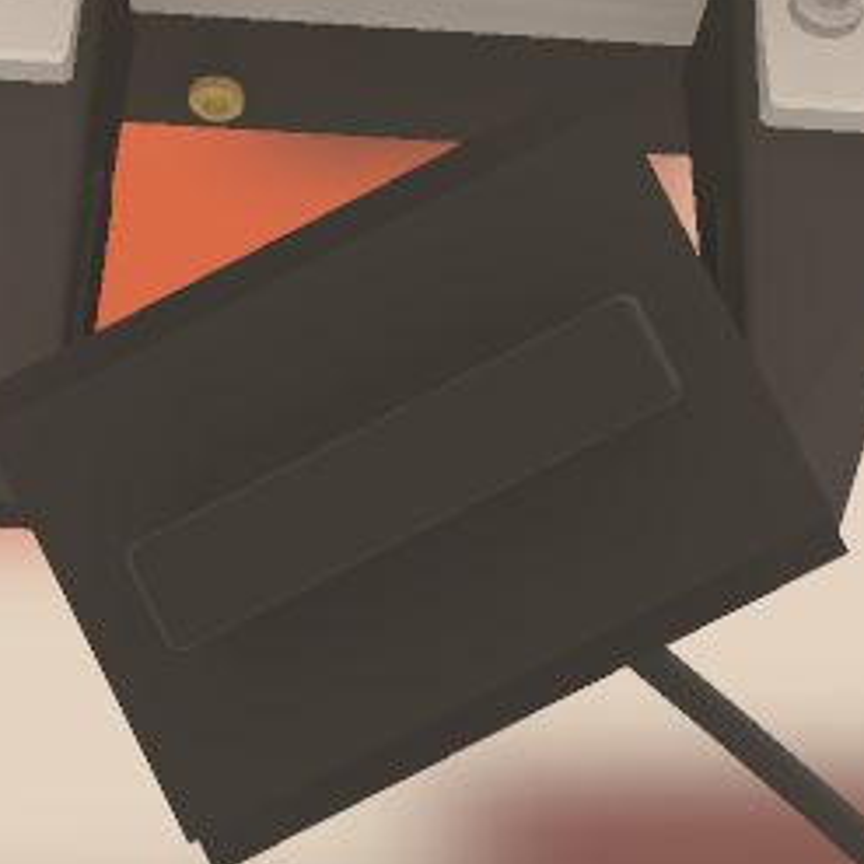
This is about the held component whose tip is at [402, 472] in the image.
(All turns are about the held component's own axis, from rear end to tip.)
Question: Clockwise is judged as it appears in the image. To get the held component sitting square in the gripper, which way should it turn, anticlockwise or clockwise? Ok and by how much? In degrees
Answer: 30° clockwise
